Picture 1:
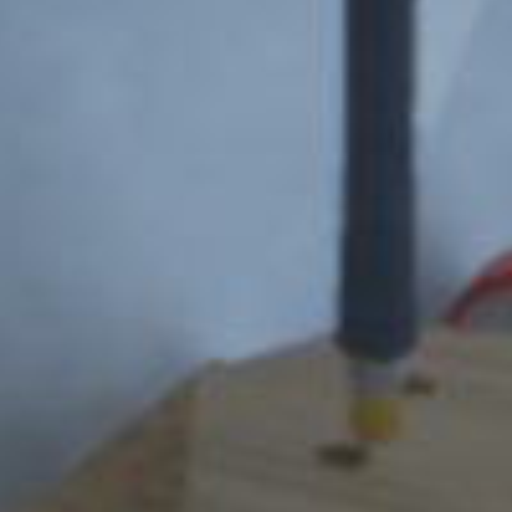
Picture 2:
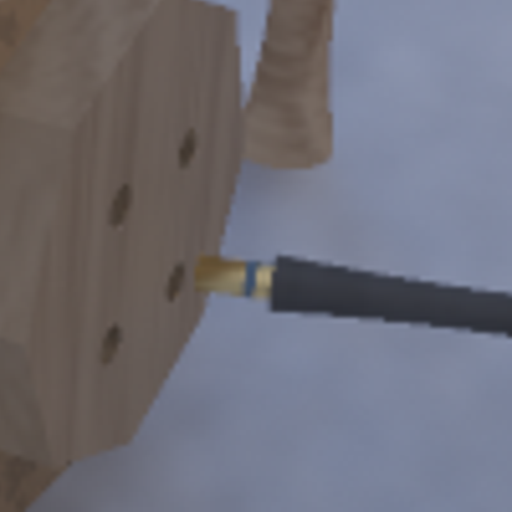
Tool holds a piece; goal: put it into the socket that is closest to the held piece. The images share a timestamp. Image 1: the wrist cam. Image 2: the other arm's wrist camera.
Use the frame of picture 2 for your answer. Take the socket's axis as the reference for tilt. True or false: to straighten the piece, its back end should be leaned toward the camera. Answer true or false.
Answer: true
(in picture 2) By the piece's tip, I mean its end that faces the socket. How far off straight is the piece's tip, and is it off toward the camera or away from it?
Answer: 13°, toward the camera
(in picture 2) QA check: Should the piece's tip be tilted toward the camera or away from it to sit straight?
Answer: The tip should be tilted 13° away from the camera.
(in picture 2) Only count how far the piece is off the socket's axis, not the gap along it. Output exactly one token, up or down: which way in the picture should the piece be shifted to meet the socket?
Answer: down
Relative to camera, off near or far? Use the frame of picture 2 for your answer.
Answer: Near
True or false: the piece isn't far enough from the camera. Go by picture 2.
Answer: True
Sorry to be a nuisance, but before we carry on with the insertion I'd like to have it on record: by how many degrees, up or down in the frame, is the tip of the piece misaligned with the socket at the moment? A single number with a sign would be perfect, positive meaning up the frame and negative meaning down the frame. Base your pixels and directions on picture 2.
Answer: -8°
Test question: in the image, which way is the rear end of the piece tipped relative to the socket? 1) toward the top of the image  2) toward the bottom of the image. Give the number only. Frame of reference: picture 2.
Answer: 1
